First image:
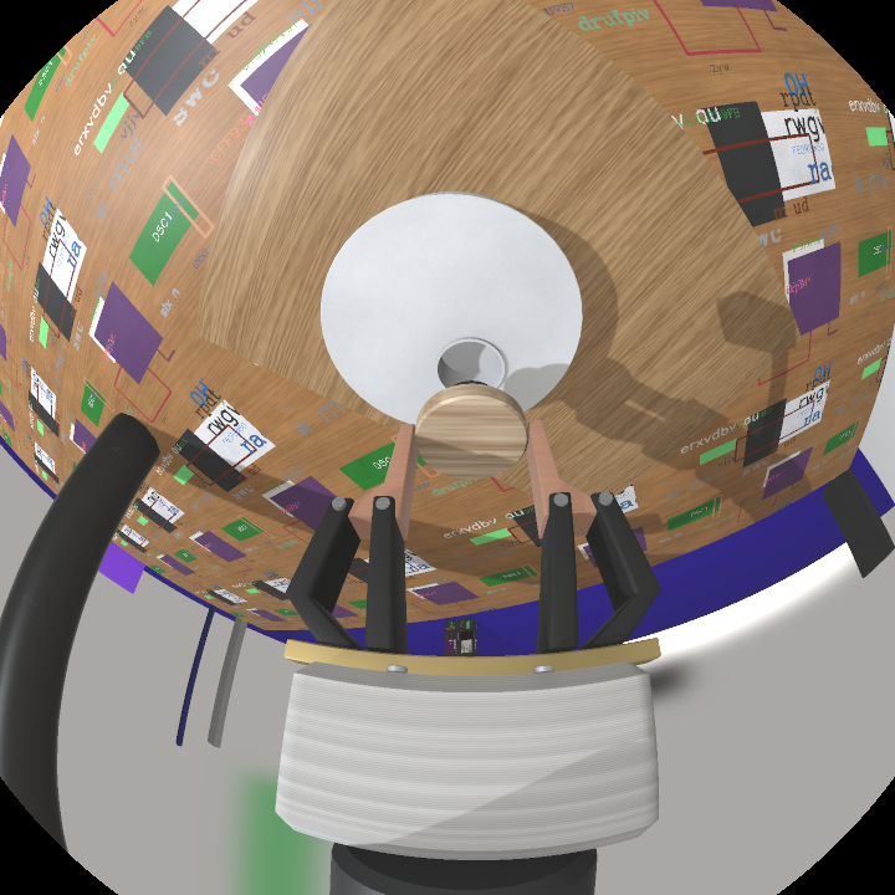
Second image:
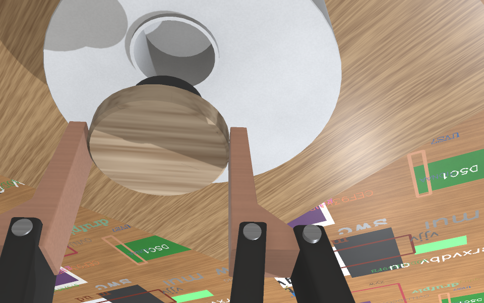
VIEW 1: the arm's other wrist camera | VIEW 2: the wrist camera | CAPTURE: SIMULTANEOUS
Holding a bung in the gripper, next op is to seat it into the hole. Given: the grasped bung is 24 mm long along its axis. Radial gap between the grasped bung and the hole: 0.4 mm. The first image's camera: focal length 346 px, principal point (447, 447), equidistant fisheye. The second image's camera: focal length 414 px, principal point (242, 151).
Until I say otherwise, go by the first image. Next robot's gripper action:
It's lined up and straight, so slide it straight in.

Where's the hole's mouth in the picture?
(469, 370)

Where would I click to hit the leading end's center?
(470, 405)

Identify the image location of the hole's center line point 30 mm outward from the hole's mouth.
(470, 405)

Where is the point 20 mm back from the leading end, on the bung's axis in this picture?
(471, 436)

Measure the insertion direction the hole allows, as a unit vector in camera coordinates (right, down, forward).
[0.03, -0.70, 0.72]

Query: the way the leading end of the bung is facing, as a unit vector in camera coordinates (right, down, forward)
[0.04, -0.70, 0.71]

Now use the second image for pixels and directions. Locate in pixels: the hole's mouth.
(174, 56)

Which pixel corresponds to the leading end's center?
(166, 105)

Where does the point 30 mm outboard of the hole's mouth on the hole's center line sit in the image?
(167, 106)

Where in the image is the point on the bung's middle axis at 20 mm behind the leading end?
(160, 145)

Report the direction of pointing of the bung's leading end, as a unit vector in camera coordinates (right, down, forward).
[-0.02, -0.74, 0.67]

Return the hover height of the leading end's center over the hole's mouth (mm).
29.6 mm

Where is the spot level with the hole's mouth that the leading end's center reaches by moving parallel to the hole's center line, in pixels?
(174, 56)

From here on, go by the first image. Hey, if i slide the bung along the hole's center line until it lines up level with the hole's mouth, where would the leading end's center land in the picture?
(469, 370)
